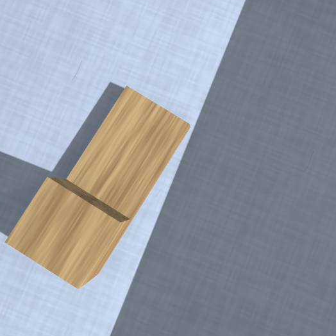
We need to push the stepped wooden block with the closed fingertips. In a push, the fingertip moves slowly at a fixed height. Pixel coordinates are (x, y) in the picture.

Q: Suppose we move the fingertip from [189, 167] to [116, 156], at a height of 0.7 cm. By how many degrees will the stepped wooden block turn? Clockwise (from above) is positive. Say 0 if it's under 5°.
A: -32
